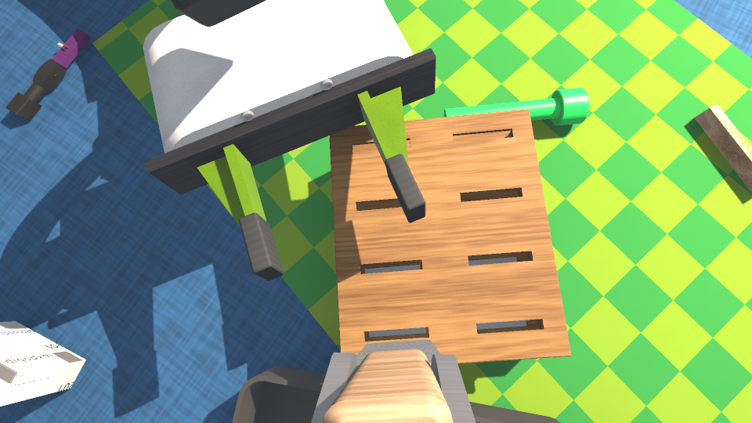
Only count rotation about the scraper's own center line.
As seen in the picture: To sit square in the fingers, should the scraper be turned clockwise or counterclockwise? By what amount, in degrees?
5° clockwise

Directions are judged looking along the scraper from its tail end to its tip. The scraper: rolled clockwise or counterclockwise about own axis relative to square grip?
counterclockwise
